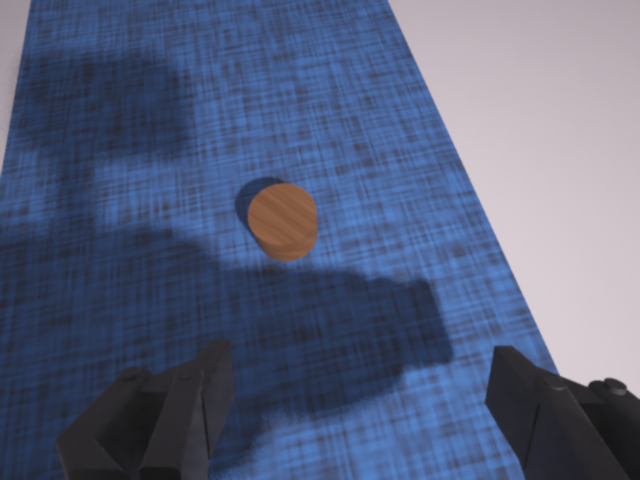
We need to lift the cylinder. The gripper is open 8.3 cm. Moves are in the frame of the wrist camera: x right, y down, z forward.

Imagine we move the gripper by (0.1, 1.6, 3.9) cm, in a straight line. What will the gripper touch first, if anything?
The table

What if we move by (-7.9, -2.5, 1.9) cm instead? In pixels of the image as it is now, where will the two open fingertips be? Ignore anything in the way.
(38, 284) and (253, 287)

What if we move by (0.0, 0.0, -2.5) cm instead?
(207, 406) and (539, 415)

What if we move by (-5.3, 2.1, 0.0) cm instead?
(70, 433) and (323, 441)

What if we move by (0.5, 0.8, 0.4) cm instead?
(249, 389) and (497, 396)

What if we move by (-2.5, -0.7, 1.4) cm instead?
(174, 336) and (401, 341)

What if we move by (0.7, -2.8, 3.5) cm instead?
(268, 274) and (464, 277)
